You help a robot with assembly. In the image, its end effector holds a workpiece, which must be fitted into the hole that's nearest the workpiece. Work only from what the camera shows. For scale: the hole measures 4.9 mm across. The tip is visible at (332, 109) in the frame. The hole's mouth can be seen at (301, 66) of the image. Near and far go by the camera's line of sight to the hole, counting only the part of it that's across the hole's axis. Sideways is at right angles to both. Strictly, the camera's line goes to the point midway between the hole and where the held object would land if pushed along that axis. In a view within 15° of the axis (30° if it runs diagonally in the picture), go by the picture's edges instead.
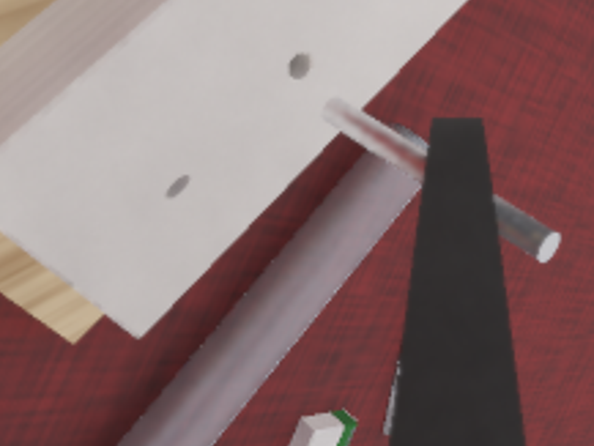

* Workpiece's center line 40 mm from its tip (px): (528, 234)
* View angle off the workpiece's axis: 49°
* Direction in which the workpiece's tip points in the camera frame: [-0.72, -0.39, 0.58]
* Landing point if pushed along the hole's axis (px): (275, 75)
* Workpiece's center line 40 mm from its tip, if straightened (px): (529, 226)
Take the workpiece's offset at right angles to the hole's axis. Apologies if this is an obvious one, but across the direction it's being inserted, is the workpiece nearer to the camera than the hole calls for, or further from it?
nearer
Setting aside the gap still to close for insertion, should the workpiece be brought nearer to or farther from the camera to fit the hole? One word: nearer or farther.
farther
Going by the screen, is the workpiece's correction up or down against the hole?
The correction is up on the screen.
